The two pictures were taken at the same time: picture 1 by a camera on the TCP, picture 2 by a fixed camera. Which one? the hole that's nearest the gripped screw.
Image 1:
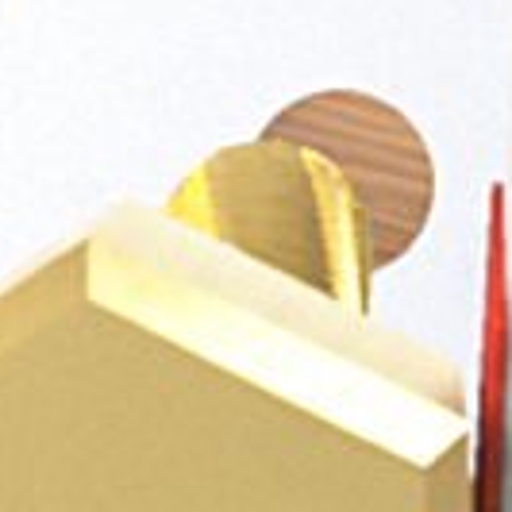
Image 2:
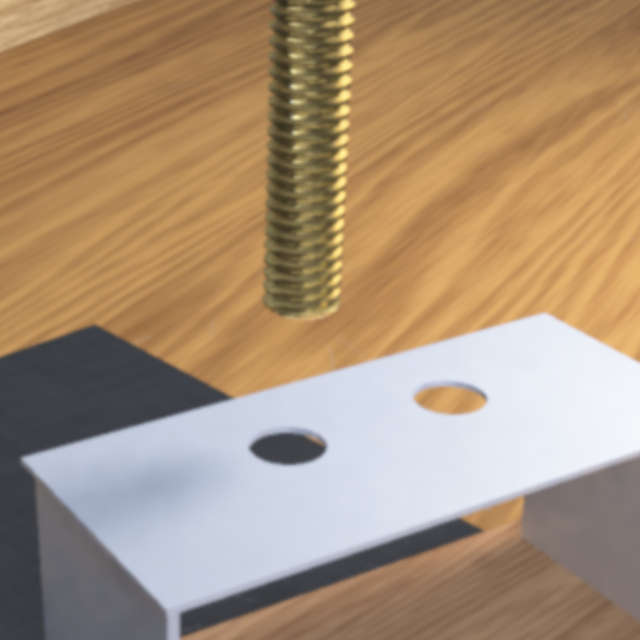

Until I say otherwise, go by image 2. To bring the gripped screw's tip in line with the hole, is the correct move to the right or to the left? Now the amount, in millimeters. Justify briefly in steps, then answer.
Leading end at (301, 303), hole at (287, 445)
Gap along the axis ≈ 37.7 mm
Pushed straight in, it lands at (298, 435)
Its miss has a component of 10.9 px to the right
Scale that way ≈ 3.85 px/mm
Offset = 10.9 / 3.85 = 2.8 mm
So: left, 2.8 mm

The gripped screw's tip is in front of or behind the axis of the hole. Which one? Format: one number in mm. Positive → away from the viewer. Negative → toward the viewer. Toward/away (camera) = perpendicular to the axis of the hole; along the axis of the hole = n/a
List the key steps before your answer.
Leading end at (301, 303), hole at (287, 445)
Gap along the axis ≈ 37.7 mm
Pushed straight in, it lands at (298, 435)
Its miss has a component of 10.0 px away from the viewer
Scale that way ≈ 1.87 px/mm
Offset = 10.0 / 1.87 = 5.3 mm
So: 5.3

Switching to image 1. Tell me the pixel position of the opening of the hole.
(340, 185)

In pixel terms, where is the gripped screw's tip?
(265, 244)

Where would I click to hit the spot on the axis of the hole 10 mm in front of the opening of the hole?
(338, 199)

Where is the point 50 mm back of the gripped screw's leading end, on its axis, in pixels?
(231, 342)

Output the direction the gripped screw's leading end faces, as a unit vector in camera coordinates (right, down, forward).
[0.00, -0.29, 0.96]

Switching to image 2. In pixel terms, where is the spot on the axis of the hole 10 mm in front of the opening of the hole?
(288, 411)

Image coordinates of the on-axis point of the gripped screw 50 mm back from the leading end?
(308, 112)

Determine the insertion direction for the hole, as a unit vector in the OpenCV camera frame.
[0.01, 0.90, 0.43]

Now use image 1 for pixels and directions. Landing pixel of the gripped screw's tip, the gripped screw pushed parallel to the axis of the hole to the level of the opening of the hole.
(283, 187)
